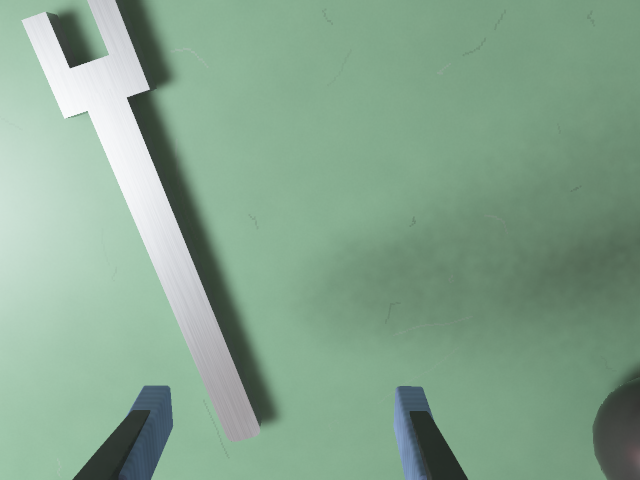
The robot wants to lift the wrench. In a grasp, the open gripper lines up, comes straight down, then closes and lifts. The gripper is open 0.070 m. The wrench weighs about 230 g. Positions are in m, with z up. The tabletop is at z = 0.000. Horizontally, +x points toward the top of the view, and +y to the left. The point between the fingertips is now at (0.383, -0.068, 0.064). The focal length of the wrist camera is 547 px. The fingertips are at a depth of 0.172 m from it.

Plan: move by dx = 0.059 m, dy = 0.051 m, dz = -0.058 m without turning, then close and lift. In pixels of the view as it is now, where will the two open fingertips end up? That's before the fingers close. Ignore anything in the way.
(67, 188) and (248, 189)

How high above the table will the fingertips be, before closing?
0.006 m

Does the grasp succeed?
Yes.
